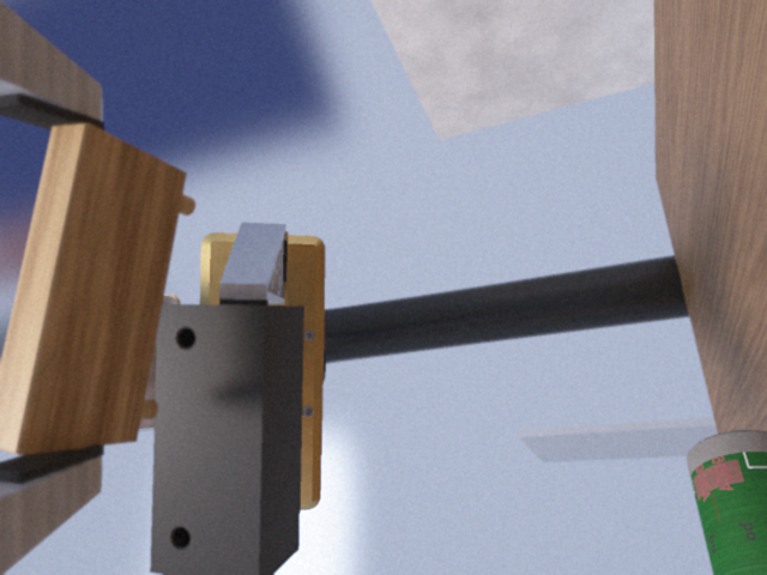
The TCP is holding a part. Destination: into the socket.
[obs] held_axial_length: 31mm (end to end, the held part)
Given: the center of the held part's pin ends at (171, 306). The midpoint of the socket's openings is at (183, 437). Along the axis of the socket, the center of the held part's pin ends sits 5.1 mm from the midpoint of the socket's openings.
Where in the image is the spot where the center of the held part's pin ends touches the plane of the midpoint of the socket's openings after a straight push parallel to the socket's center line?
(186, 306)
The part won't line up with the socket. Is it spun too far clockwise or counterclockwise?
It's spun 5° too far clockwise.
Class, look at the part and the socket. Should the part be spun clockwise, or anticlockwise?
anticlockwise
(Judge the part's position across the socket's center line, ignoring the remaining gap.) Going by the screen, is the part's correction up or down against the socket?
The correction is down on the screen.
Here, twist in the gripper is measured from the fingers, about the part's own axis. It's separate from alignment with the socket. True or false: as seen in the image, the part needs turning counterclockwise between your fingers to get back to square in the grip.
True
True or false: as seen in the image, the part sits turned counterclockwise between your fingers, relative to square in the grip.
False
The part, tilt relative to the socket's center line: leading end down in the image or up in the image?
down
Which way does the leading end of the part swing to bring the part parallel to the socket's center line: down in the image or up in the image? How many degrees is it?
up, 8 degrees
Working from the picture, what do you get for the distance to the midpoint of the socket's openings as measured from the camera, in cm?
13.5 cm
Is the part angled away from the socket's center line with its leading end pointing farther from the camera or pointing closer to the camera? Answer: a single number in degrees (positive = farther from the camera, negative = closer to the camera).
-5
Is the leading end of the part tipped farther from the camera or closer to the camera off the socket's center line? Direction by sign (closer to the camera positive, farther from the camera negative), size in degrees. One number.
5
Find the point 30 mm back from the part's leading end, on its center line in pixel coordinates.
(40, 281)
